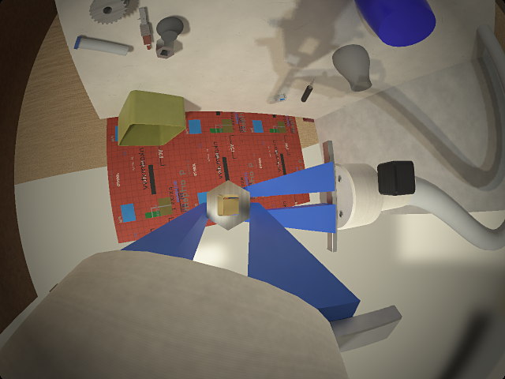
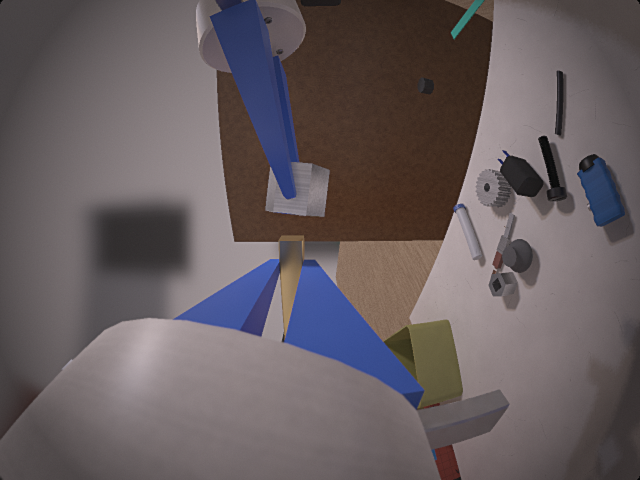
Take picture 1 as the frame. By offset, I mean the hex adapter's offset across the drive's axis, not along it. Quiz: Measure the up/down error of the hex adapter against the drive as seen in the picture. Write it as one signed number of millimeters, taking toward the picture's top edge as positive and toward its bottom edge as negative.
+1.7 mm

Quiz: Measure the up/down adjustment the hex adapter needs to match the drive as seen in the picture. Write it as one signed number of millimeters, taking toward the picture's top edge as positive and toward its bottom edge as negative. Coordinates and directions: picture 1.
-1.7 mm

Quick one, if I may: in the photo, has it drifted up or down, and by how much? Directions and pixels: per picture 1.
Up, 1.7 mm

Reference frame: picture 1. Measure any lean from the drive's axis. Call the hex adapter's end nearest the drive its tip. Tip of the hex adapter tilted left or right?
Right

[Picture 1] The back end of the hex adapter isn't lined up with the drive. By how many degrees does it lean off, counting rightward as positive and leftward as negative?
-7°

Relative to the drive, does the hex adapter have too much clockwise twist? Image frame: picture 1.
Yes.

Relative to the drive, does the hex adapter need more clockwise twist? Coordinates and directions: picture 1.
No.

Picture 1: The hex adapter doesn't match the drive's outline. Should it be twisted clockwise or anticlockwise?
anticlockwise

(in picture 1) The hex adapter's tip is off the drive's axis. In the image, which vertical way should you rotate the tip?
Up

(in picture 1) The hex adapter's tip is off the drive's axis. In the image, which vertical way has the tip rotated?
Down

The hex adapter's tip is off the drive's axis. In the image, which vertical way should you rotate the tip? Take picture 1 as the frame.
Up
